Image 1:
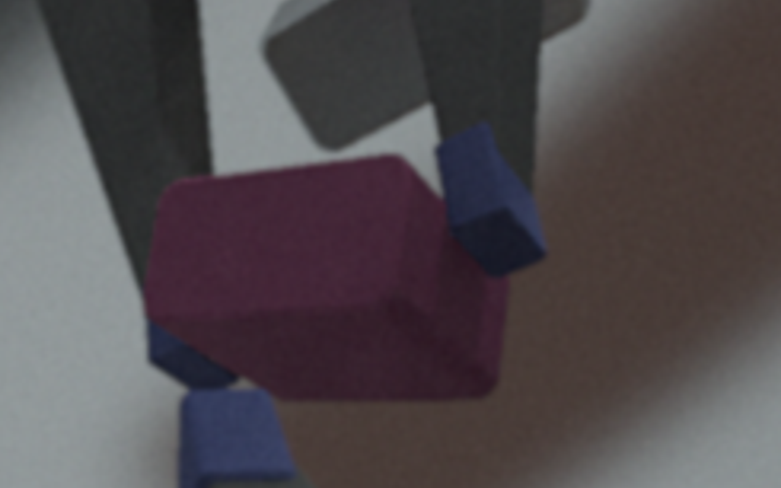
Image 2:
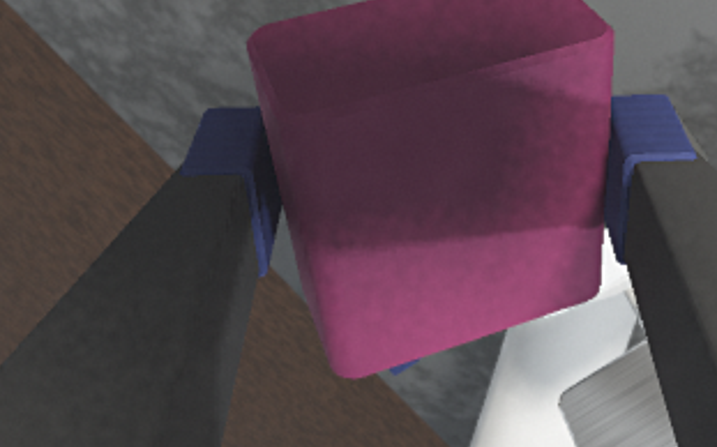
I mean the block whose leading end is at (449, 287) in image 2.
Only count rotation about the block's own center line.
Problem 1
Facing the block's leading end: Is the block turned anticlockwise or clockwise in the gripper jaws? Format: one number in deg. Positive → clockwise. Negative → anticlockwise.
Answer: 19.2
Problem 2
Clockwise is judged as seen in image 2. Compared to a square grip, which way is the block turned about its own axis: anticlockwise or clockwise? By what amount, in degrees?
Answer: anticlockwise, 19.2°
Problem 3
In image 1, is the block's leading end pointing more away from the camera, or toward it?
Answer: toward
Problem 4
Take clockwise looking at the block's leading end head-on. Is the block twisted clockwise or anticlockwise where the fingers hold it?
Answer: clockwise
